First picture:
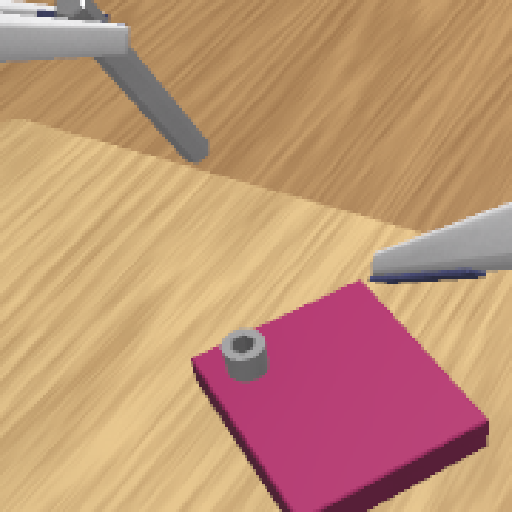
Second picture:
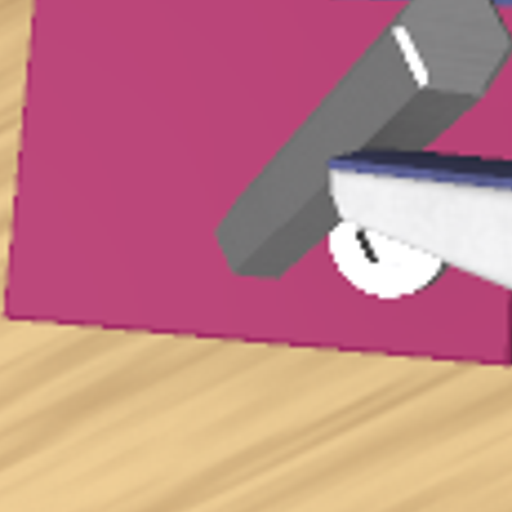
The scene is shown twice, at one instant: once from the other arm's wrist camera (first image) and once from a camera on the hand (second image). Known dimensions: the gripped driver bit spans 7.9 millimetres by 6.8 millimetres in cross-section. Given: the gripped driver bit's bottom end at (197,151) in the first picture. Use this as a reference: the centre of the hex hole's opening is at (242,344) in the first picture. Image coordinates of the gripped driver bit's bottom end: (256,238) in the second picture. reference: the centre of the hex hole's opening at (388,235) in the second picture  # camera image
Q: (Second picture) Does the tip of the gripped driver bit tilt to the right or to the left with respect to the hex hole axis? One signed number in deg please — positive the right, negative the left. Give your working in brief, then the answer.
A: Tip at (256,238)
50 mm back along its center line: (408,85)
If it were straight, that would be at (92,236)
The difference has a component of 299.5 px to the right
At about 15.07 px/mm, that's 299.5 / 15.07 = 19.9 mm
Its back end leans asin(19.9 / 50) = 23° that way, so its tip points to the left
Answer: -23
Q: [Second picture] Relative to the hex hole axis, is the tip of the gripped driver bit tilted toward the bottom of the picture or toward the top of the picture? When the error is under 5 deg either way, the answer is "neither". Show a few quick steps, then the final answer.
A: Tip at (256,238)
50 mm back along its center line: (408,85)
If it were straight, that would be at (92,236)
The difference has a component of 151.9 px toward the top of the picture
At about 15.66 px/mm, that's 151.9 / 15.66 = 9.7 mm
Its back end leans asin(9.7 / 50) = 11° that way, so its tip points toward the bottom of the picture
Answer: down
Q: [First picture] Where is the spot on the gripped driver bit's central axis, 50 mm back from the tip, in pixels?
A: (97,35)
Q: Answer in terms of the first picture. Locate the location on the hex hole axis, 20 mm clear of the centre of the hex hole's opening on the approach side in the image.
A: (232,299)
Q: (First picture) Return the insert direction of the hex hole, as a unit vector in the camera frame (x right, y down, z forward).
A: [0.09, 0.66, 0.75]
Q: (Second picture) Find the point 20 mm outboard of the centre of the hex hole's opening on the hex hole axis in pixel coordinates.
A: (361,235)
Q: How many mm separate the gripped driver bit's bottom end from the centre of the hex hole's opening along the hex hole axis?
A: 73.5 mm
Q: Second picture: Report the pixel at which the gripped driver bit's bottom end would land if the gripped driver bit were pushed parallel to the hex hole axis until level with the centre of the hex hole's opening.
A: (384,240)
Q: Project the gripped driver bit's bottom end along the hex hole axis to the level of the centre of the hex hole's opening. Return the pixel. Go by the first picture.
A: (243,342)
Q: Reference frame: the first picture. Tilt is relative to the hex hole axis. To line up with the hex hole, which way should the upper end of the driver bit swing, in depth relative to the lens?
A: Away from the lens
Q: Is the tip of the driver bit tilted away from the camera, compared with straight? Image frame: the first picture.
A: Yes
